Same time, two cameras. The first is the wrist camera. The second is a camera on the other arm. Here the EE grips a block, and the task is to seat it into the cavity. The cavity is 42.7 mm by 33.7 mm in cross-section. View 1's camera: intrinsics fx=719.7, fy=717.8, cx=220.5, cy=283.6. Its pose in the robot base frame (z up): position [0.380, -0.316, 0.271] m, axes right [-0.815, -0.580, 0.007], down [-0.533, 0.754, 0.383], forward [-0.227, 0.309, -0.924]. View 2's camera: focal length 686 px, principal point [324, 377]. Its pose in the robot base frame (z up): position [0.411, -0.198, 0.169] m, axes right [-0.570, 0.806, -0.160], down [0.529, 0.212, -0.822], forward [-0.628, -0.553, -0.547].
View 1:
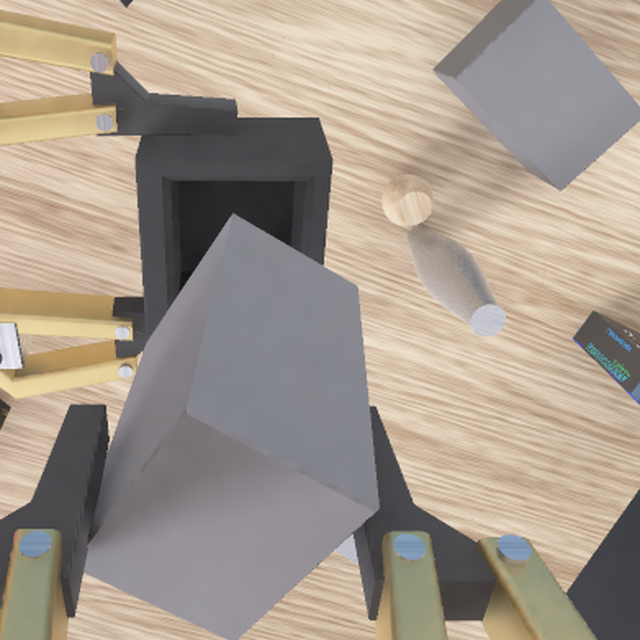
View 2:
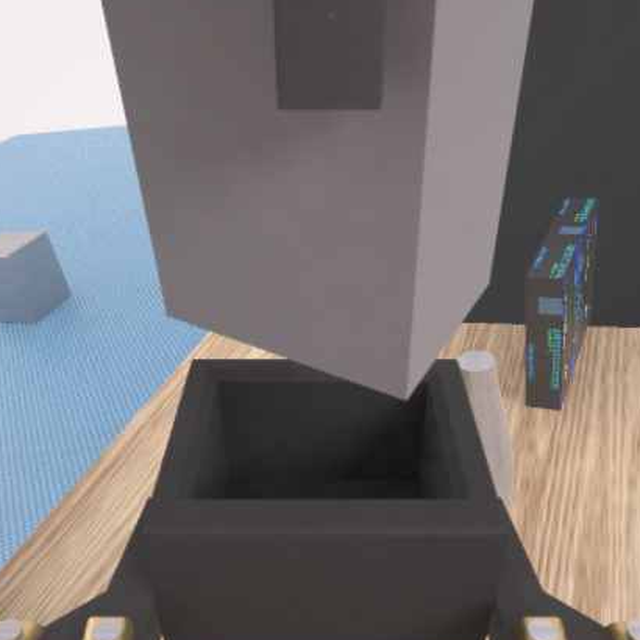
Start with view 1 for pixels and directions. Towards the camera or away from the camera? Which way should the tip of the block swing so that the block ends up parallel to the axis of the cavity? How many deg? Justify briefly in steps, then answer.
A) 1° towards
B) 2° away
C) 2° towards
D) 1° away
Tip at [247, 314]
50 mm back along its center line: [224, 467]
If it were straight, that would be at [254, 473]
The difference has a component of 5.5 px towards the camera
At about 4.05 px/mm, that's 5.5 / 4.05 = 1.4 mm
Its rear end leans asin(1.4 / 50) = 2° that way, so its tip points away from the camera
Answer: C
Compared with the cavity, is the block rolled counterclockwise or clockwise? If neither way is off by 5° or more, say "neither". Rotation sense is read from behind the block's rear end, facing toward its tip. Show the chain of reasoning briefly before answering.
Across its tip, its midline runs from [189, 282] to [304, 346]
Matched to the cavity, that would run from [181, 310] to [315, 319]
So it's rolled about 30° clockwise
Answer: clockwise
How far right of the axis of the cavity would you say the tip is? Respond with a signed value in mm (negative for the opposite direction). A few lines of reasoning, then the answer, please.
Tip at [247, 314], cavity at [237, 258]
Gap along the axis ≈ 23.9 mm
Pushed straight in, it lands at [245, 263]
Its miss has a component of 8.0 px right
Scale that way ≈ 3.8 px/mm
Offset = 8.0 / 3.8 = 2.1 mm
Answer: 2.1
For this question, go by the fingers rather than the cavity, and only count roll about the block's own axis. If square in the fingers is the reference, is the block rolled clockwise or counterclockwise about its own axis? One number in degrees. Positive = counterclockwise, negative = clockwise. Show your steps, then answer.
Across its tip, its midline runs from [189, 282] to [304, 346]
Square in the fingers, that would run from [181, 310] to [315, 319]
So it's rolled about 30° clockwise
Answer: -30
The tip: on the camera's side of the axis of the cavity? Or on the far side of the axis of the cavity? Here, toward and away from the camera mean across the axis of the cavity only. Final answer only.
far side
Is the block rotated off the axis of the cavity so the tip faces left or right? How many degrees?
6° right
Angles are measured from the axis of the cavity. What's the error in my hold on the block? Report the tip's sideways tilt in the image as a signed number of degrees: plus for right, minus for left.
6°
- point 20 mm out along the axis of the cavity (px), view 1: [238, 300]
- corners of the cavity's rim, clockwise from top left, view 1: [170, 183], [306, 184], [296, 325], [175, 325]
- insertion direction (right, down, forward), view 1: [0.01, -0.53, 0.85]
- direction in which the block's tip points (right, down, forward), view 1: [0.11, -0.50, 0.86]
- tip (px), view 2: [331, 302]
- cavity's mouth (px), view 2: [322, 425]
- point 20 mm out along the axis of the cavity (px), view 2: [322, 329]
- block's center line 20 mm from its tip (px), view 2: [329, 187]
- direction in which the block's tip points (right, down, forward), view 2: [0.02, 0.76, 0.65]
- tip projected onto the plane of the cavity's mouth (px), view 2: [330, 418]
